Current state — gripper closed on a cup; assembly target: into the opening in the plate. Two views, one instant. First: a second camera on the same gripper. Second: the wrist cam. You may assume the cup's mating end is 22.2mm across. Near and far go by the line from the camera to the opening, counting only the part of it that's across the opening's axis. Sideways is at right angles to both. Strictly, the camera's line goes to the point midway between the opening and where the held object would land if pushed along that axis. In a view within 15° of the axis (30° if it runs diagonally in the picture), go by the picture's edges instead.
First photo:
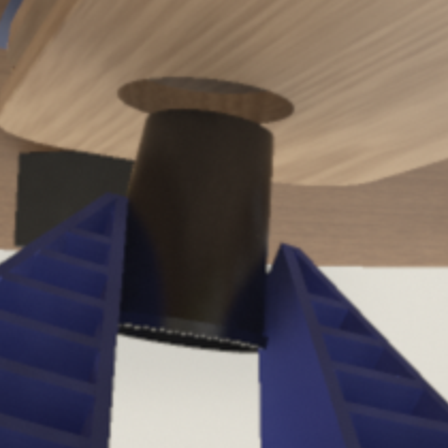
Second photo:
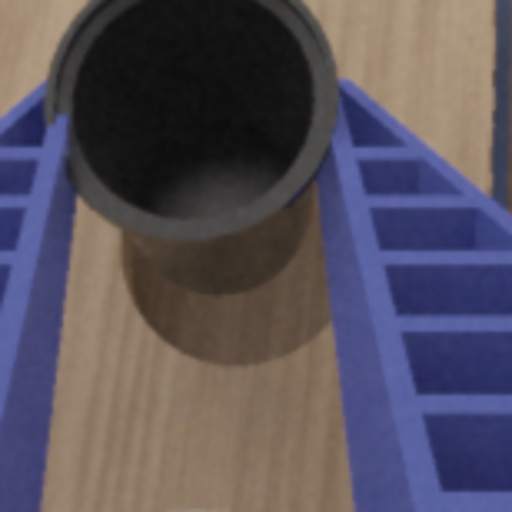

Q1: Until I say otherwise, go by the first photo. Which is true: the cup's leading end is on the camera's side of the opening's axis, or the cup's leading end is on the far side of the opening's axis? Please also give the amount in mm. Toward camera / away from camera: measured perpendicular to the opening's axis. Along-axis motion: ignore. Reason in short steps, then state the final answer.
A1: The first photo: leading end at [209, 130], opening at [205, 103]
The second photo: leading end at [220, 202], opening at [239, 239]
Let g be the gap along the axis, d the offset away from the first photo's camera, and s the offset to the right in the first photo
s ≈ 1.1 mm
In the first photo it looks 4.6 mm out along the axis: 0.97 g + 0.26 d = 4.6
In the second photo it looks 4.9 mm out along the axis: 0.36 g + 0.92 d + 0.17 s = 4.9
Solving: g = 3.8 mm, d = 3.6 mm
=> far side, 3.6 mm

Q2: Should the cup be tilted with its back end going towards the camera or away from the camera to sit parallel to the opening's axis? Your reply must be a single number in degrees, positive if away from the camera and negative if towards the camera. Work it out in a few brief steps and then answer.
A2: If it were straight, the cup would be seen about 77° from end-on
It's seen about 73° from end-on
Its back end leans 77 - 73 = 4° towards the camera, so its leading end points away from the camera
=> 4

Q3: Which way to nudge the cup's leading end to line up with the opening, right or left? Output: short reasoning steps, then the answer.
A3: Leading end at [209, 130], opening at [205, 103]
Gap along the axis ≈ 3.8 mm
Pushed straight in, it lands at [211, 109]
Its miss has a component of 6.6 px right
Scale that way ≈ 5.91 px/mm
Offset = 6.6 / 5.91 = 1.1 mm
=> left

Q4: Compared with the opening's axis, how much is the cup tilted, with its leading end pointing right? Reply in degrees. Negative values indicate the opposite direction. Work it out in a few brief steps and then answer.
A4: Leading end at [209, 130]
30 mm back along its center line: [183, 304]
If it were straight, that would be at [192, 306]
The difference has a component of 9.8 px left
At about 6.14 px/mm, that's 9.8 / 6.14 = 1.6 mm
Its back end leans asin(1.6 / 30) = 3° that way, so its leading end points right
=> 3
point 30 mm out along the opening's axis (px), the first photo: [188, 282]
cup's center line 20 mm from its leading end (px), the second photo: [205, 144]
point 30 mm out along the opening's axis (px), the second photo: [200, 142]
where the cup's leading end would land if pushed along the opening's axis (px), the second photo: [225, 213]

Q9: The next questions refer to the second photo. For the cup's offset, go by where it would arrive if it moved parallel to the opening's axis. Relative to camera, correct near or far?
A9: Near

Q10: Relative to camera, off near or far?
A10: Far
